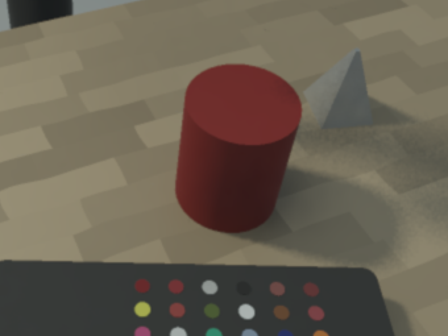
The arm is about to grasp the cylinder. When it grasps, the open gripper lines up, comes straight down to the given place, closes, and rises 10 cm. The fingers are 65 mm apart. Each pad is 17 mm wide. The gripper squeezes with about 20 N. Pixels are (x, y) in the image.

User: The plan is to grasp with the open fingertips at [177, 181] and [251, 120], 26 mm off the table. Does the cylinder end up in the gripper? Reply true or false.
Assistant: true
